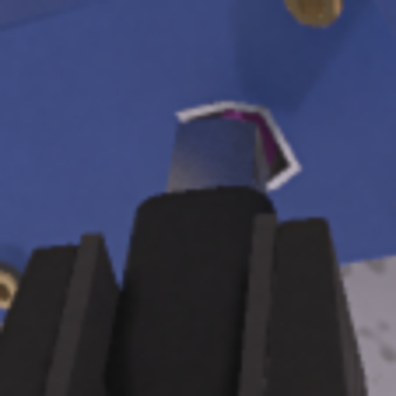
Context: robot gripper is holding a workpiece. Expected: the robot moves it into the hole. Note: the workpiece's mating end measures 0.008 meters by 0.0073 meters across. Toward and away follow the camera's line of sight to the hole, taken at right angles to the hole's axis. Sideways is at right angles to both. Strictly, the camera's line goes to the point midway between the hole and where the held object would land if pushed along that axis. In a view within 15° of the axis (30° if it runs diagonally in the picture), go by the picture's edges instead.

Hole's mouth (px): (242, 147)
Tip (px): (225, 150)
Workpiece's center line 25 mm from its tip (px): (199, 363)
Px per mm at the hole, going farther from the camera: 7.7
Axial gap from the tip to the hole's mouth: 3.5 mm
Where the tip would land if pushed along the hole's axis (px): (238, 126)
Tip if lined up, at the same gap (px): (229, 170)

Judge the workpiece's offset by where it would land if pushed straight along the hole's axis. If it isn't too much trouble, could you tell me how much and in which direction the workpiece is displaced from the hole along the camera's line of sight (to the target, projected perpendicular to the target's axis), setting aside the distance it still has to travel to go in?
2.0 mm toward the camera

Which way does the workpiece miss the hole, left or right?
left

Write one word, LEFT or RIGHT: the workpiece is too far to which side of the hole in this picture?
LEFT

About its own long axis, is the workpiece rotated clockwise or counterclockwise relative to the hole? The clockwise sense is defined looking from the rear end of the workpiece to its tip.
Clockwise

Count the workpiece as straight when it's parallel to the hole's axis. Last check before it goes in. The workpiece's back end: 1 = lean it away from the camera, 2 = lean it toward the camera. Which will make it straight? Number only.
1

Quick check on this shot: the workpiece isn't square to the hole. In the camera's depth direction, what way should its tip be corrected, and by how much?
Toward the camera, 6°

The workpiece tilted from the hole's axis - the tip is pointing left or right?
Left

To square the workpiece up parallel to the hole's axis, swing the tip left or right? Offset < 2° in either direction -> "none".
Right
